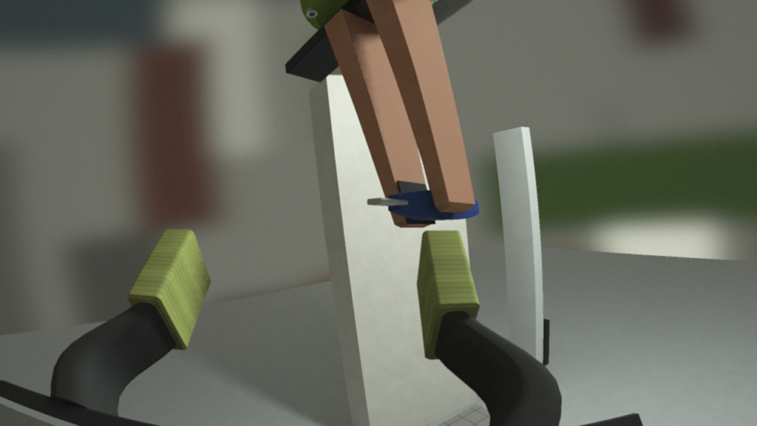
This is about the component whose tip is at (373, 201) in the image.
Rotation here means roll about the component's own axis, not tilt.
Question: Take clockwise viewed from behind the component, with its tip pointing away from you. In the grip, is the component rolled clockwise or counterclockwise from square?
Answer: counterclockwise

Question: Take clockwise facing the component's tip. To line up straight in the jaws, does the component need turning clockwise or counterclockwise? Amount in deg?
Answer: 16 deg counterclockwise

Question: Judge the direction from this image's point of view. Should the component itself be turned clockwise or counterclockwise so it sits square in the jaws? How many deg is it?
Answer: 16 deg counterclockwise

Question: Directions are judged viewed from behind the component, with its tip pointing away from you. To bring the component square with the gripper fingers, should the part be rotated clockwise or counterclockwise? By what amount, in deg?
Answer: 16 deg clockwise
